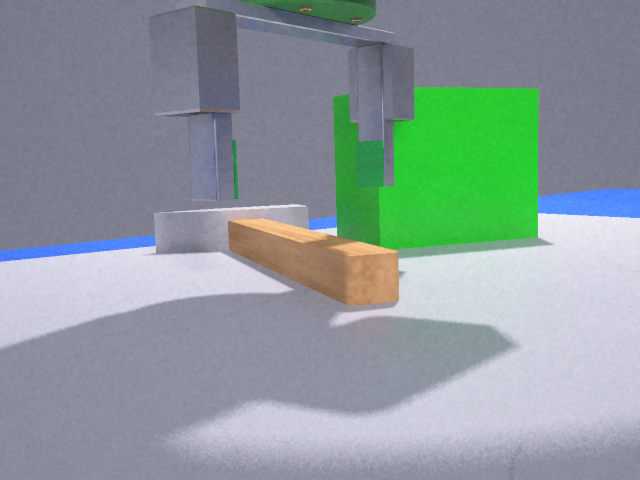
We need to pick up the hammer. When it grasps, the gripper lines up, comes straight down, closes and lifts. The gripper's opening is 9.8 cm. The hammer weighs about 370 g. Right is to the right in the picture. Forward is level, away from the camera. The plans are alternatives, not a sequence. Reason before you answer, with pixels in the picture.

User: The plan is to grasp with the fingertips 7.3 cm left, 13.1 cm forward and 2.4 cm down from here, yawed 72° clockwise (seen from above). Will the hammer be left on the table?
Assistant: Open fingertips: (131, 224) and (265, 225)
Their height above the table: 1.4 cm
Way in: a finger hits the hammer at (260, 221).
Answer: Yes.

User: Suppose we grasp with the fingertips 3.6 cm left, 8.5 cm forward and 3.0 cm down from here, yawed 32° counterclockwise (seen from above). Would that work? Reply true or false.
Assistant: Open fingertips: (224, 252) and (265, 232)
Their height above the table: 0.8 cm
Way in: a finger hits the hammer at (252, 208).
Answer: false
